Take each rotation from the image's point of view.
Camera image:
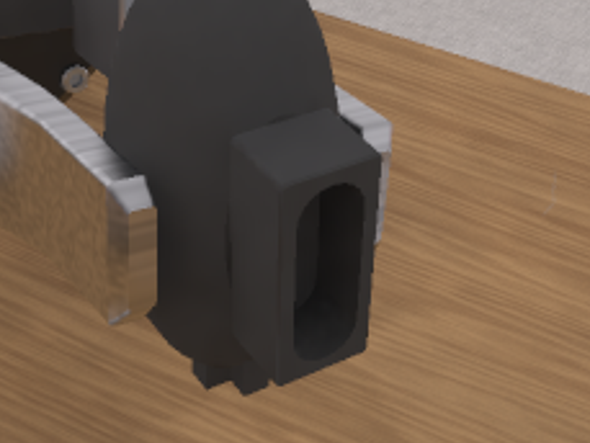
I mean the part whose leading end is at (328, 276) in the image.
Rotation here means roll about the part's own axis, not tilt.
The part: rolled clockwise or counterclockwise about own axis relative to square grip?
counterclockwise
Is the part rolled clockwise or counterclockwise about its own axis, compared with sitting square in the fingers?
counterclockwise
